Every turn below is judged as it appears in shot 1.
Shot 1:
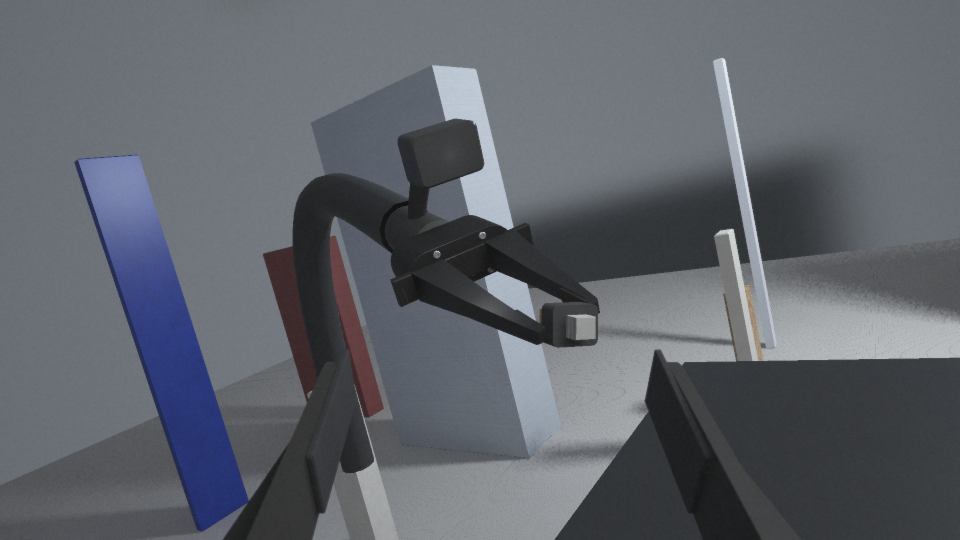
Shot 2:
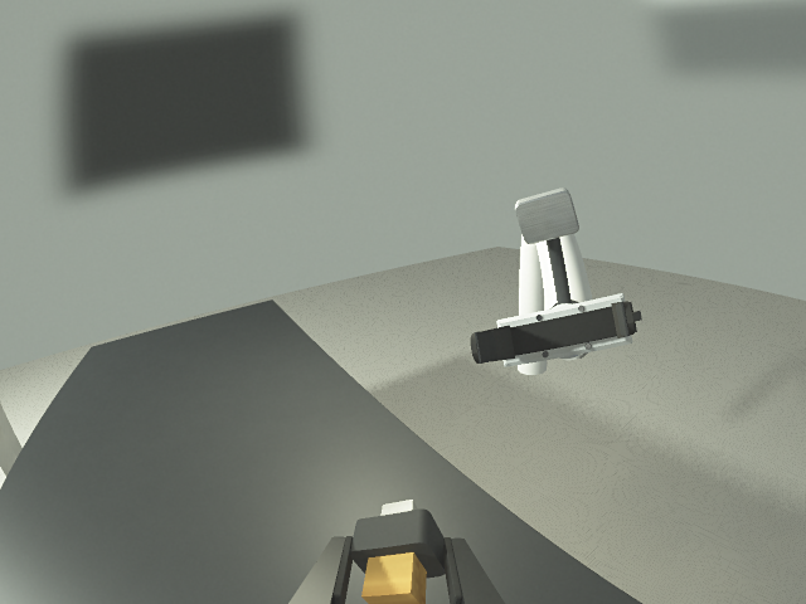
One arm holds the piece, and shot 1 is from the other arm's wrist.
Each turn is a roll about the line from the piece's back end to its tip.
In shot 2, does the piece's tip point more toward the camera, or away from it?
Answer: away
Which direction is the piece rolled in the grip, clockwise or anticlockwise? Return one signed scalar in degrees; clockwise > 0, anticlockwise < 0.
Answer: 22
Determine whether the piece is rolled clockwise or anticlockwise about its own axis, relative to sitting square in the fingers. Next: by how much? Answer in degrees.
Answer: clockwise, 22 degrees
